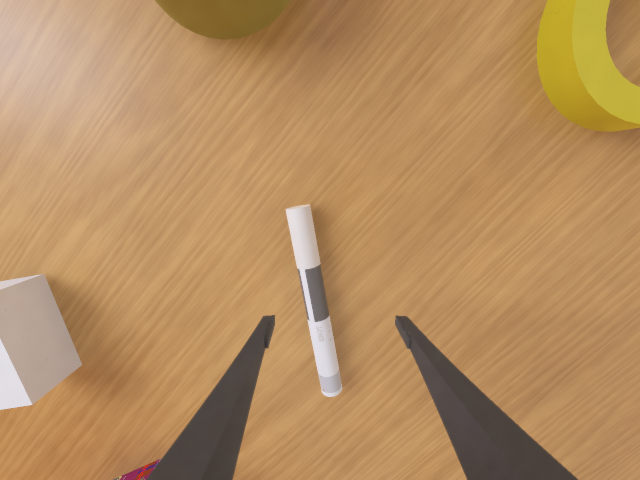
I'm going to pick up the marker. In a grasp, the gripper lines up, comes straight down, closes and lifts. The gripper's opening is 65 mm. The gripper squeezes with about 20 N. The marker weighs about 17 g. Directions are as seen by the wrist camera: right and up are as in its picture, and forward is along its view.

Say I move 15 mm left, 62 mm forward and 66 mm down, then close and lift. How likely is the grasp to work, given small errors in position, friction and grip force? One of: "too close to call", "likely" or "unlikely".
likely

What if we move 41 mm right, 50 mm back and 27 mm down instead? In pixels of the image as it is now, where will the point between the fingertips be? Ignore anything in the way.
[456, 433]

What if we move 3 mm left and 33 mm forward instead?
[327, 305]
